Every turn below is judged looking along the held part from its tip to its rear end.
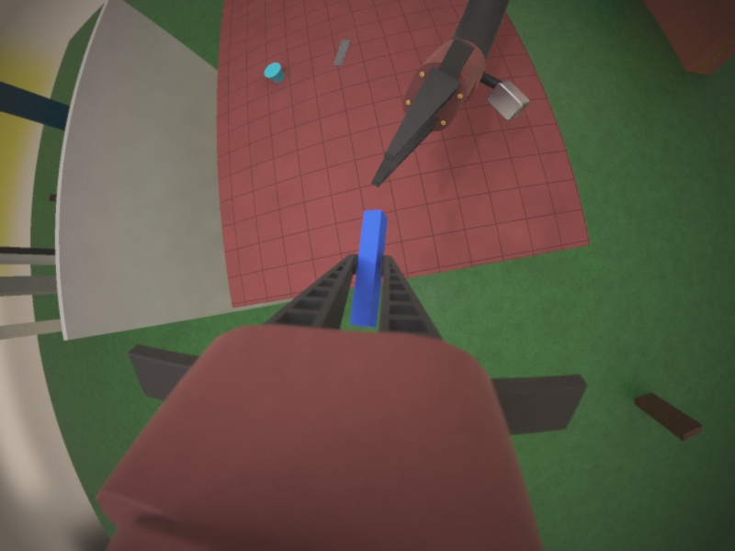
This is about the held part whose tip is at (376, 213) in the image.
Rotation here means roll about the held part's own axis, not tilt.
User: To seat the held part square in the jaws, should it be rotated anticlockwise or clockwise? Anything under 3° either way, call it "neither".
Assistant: Anticlockwise
